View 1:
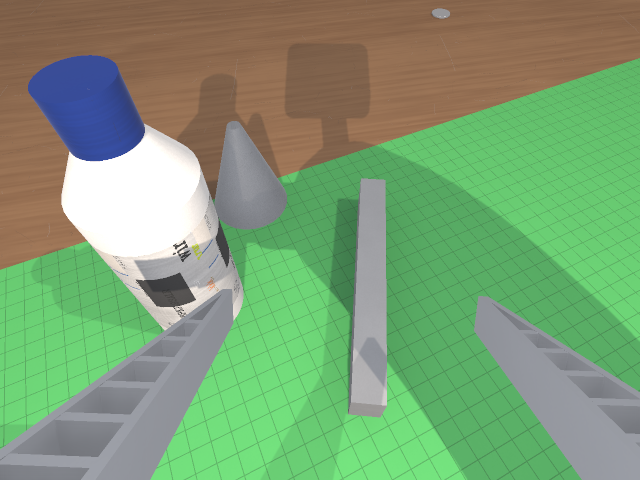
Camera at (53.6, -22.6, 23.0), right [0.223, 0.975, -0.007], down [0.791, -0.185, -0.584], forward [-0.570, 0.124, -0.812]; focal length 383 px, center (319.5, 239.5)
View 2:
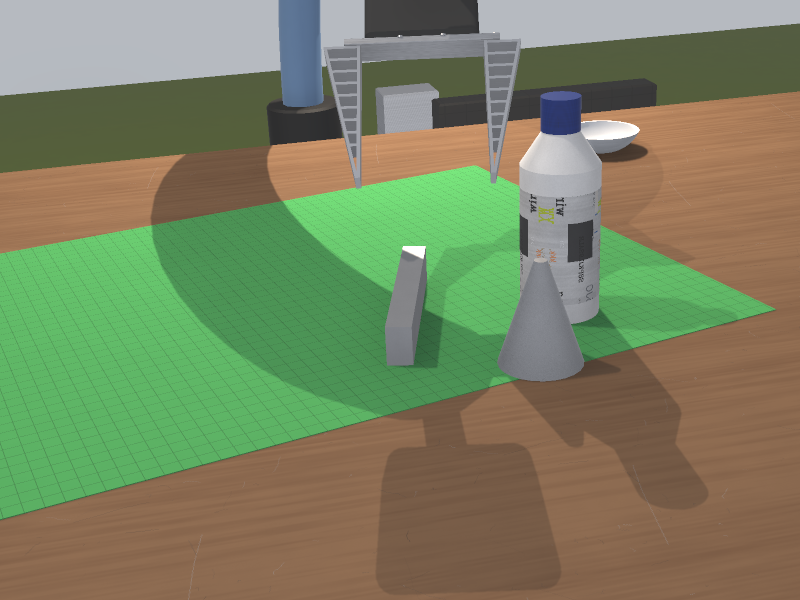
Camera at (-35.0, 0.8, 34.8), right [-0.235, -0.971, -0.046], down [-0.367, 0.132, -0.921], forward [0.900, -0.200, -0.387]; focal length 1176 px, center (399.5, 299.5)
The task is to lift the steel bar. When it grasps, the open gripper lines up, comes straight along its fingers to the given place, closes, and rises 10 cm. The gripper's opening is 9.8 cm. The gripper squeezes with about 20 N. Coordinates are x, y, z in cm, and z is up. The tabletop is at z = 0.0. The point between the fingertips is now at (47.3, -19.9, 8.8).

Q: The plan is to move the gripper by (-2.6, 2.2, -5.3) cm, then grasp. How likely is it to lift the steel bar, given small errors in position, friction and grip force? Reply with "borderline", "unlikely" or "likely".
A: borderline

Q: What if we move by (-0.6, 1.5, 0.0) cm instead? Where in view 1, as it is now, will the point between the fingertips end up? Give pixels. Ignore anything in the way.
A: (384, 290)

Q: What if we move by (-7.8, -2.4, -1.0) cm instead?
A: (268, 196)
